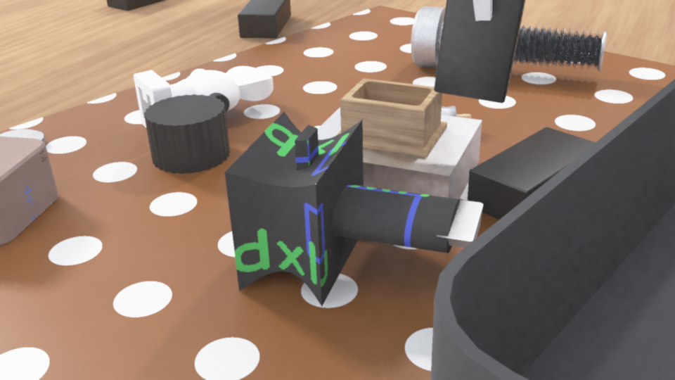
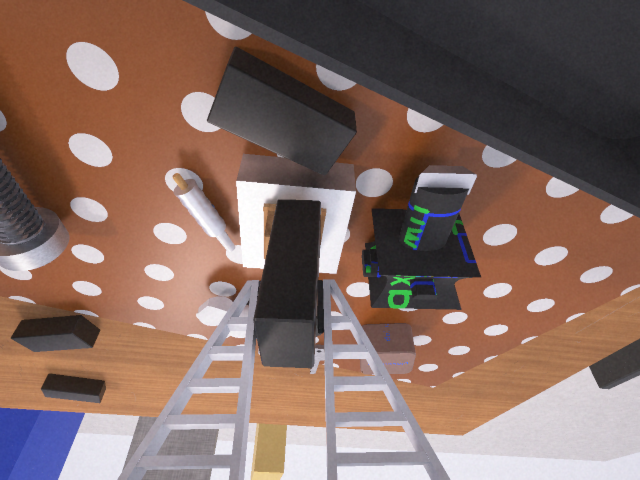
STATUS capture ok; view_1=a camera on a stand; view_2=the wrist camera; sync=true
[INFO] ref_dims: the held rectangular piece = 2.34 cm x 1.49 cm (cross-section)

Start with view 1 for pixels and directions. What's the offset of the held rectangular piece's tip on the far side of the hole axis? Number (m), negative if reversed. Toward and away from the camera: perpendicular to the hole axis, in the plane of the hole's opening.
-0.010
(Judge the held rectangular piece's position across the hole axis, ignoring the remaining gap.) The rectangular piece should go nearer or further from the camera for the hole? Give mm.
Further, 10 mm.
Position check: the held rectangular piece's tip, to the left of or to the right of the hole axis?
Right
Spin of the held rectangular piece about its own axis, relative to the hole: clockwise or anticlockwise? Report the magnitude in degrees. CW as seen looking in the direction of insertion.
Anticlockwise, 6 degrees
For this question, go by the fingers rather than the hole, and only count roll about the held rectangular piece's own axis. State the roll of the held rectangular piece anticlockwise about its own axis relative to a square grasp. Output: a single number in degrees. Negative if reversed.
0
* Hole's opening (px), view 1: [391, 93]
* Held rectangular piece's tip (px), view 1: [471, 90]
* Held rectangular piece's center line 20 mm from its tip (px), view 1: [481, 32]
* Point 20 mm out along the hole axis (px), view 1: [392, 38]
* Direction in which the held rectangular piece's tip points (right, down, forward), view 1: [-0.07, 0.87, 0.49]
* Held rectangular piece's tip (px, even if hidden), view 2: [299, 225]
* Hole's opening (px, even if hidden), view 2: [290, 262]
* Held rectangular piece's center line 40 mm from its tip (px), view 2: [288, 319]
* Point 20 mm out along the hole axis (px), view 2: [287, 302]
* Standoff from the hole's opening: 0.005 m
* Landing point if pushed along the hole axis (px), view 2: [300, 214]
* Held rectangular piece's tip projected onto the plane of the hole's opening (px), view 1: [470, 105]
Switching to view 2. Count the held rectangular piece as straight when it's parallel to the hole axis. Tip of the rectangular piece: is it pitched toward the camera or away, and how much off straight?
Away, 5°
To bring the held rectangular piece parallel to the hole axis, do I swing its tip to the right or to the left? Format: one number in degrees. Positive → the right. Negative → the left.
-2
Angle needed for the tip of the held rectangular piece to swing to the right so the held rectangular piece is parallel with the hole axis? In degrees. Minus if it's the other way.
-2
